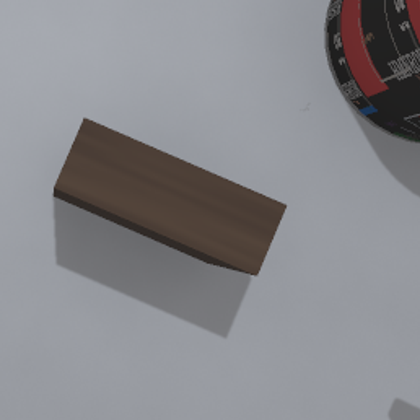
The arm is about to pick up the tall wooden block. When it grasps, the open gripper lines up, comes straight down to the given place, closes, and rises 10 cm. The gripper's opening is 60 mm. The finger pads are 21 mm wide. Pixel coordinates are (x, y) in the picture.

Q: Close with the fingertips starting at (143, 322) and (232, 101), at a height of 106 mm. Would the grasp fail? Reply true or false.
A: true
